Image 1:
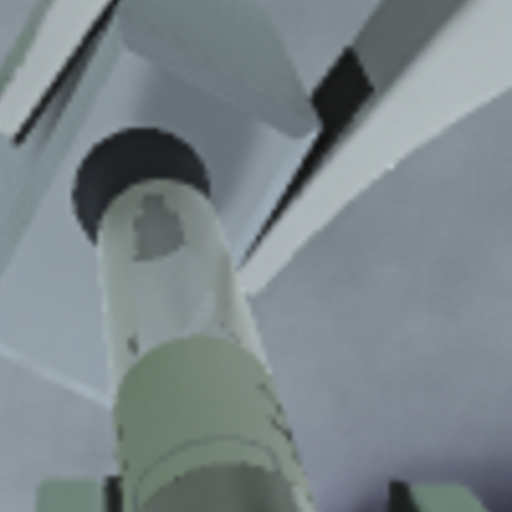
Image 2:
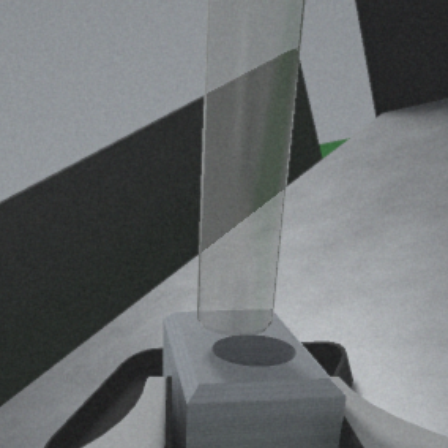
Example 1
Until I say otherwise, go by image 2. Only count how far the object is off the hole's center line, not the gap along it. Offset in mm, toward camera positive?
-1.3 mm

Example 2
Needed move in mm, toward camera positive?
1.3 mm

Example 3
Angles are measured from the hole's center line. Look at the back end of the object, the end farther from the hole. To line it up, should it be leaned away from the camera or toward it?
Away

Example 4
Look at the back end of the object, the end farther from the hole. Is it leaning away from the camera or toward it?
Toward it

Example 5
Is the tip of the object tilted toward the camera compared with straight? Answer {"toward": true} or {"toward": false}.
{"toward": false}

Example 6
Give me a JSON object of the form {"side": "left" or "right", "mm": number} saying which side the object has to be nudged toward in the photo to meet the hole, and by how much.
{"side": "right", "mm": 3.6}

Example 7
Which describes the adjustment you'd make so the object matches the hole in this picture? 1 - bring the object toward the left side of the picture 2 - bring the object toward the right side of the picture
2

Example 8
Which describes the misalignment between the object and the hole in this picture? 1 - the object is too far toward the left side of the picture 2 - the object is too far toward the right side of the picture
1
